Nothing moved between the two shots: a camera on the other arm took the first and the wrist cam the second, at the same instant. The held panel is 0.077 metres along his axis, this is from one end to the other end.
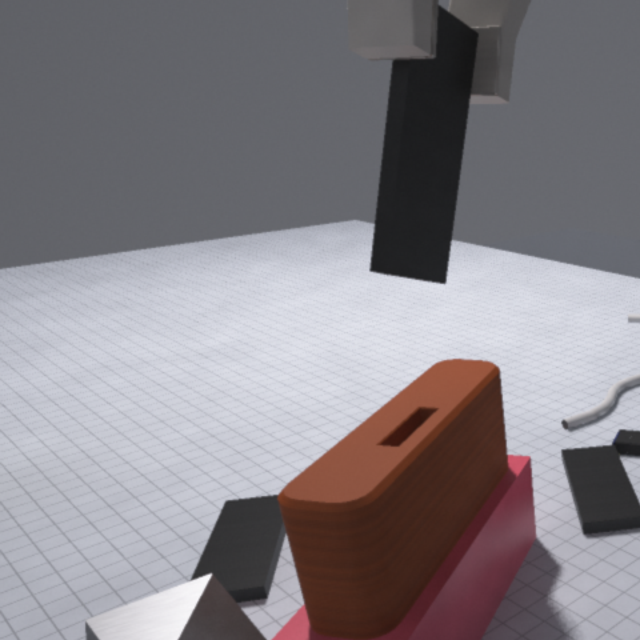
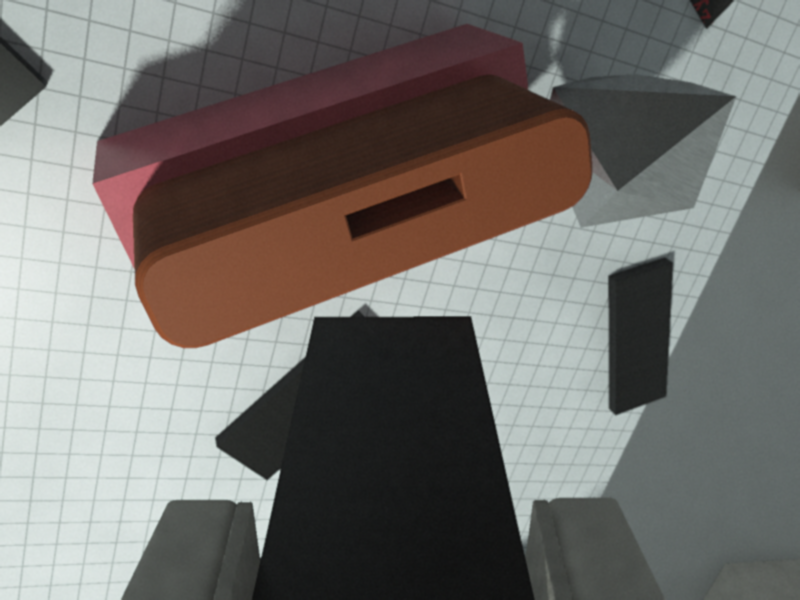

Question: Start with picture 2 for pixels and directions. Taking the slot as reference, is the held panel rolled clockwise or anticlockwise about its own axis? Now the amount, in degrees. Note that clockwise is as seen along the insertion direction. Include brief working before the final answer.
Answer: Across its tip, its midline runs from (315, 330) to (470, 330)
Matched to the slot, that would run from (318, 347) to (469, 313)
So it's rolled about 14° clockwise
=> clockwise, 14°
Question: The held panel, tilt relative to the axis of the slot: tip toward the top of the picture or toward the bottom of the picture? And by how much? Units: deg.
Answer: down, 4°
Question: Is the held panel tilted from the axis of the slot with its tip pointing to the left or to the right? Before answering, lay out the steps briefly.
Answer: Tip at (392, 330)
50 mm back along its center line: (393, 517)
If it were straight, that would be at (514, 521)
The difference has a component of 117.6 px to the left
At about 7.54 px/mm, that's 117.6 / 7.54 = 15.6 mm
Its rear end leans asin(15.6 / 50) = 18° that way, so its tip points to the right
=> right
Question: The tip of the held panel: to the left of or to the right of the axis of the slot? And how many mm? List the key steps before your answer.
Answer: Tip at (392, 330), slot at (407, 207)
Gap along the axis ≈ 42.4 mm
Pushed straight in, it lands at (336, 241)
Its miss has a component of 71.4 px to the left
Scale that way ≈ 4.06 px/mm
Offset = 71.4 / 4.06 = 17.6 mm
=> left, 17.6 mm
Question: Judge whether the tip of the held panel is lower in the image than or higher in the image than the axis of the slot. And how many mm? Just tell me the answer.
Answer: lower, 6.6 mm
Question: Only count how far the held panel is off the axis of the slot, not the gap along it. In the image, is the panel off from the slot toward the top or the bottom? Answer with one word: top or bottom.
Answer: bottom
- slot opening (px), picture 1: (409, 425)
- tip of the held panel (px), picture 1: (409, 278)
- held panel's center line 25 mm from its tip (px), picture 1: (419, 196)
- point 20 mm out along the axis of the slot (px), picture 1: (400, 366)
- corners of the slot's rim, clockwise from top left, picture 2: (345, 215), (460, 174), (465, 198), (353, 239)
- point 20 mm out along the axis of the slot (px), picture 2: (437, 239)
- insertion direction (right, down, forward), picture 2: [-0.33, -0.45, 0.83]
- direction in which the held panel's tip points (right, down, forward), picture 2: [-0.01, -0.41, 0.91]
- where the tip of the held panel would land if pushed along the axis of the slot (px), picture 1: (426, 402)
